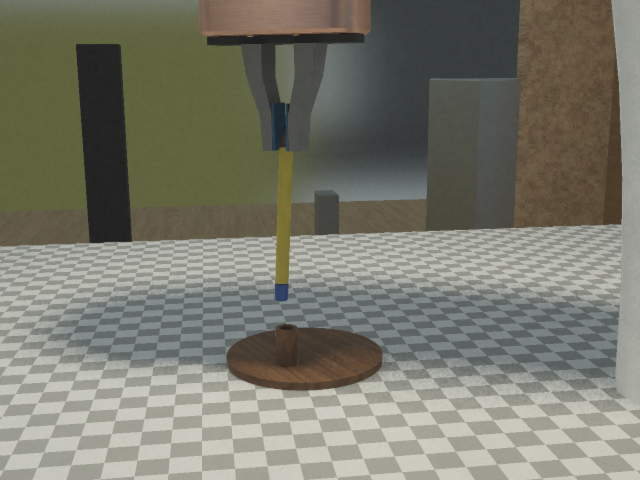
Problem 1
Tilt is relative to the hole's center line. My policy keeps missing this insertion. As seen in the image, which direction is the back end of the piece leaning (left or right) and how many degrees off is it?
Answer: Right, 3 degrees

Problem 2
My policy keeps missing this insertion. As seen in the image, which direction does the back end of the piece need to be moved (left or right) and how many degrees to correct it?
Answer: Left, 3 degrees

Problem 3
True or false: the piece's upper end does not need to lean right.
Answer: true

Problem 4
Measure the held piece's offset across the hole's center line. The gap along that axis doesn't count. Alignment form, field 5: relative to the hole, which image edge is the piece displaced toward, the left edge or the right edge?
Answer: Left edge

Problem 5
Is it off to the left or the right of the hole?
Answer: left

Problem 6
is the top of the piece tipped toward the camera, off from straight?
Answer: no

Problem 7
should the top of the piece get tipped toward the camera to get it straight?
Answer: yes

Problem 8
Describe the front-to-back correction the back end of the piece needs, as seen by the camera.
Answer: Leaning toward the camera
